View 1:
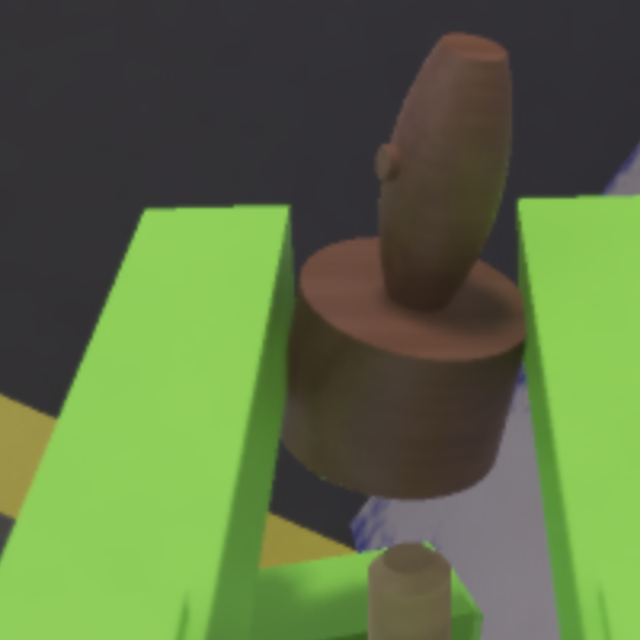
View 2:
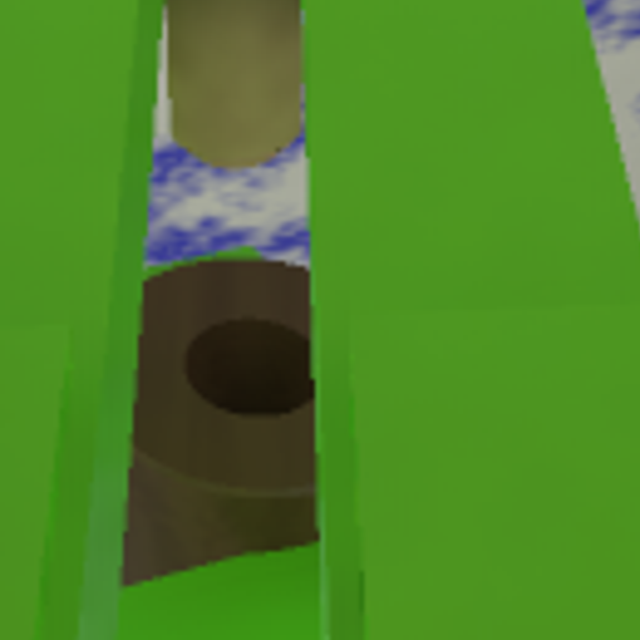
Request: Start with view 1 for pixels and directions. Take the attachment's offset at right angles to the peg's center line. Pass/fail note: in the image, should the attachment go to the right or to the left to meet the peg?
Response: To the right
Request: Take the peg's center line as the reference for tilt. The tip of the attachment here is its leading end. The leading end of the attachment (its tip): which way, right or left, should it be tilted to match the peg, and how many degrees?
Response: Right, 11°
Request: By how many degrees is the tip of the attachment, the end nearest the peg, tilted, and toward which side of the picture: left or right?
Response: 11° to the left
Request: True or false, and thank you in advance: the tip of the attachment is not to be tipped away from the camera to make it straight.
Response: True
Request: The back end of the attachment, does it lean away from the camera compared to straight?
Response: No
